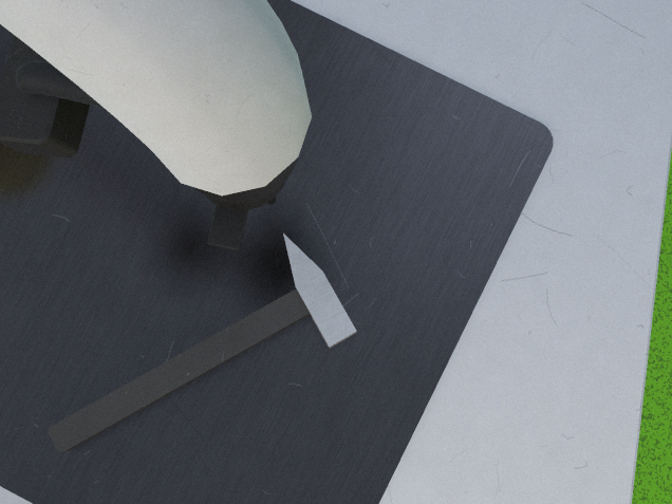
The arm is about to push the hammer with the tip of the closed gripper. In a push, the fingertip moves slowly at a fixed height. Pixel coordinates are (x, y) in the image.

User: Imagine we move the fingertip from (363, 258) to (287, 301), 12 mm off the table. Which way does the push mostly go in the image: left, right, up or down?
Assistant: left

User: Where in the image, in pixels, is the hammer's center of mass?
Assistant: (300, 307)

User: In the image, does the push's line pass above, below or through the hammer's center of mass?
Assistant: Above it

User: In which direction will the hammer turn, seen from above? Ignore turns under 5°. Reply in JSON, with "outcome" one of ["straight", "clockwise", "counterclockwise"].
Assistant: {"outcome": "counterclockwise"}
